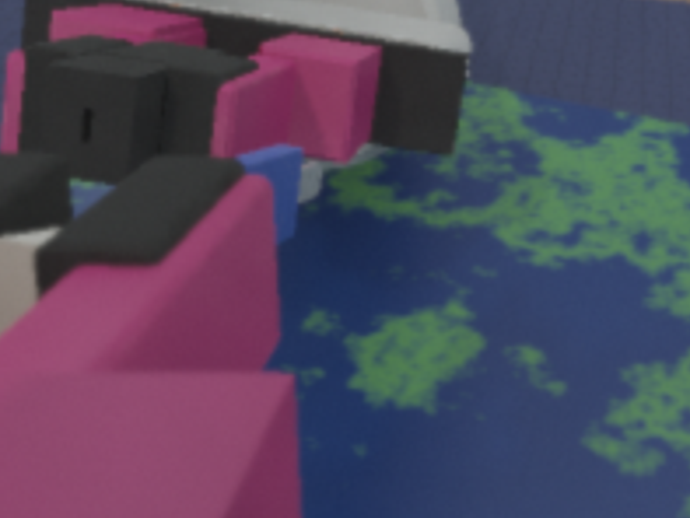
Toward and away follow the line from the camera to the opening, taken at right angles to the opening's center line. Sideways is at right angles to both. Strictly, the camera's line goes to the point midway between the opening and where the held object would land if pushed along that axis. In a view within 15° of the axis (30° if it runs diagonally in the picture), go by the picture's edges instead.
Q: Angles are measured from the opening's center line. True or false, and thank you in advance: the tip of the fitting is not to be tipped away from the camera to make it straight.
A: False
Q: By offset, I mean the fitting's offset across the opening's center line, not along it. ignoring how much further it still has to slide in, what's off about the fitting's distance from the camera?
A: it's too close
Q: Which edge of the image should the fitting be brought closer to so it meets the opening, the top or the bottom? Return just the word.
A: top
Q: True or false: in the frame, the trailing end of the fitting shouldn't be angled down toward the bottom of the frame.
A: False
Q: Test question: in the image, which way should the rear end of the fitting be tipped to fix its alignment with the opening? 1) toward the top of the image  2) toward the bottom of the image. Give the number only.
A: 2
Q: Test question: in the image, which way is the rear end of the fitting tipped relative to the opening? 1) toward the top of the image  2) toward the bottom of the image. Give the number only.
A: 1
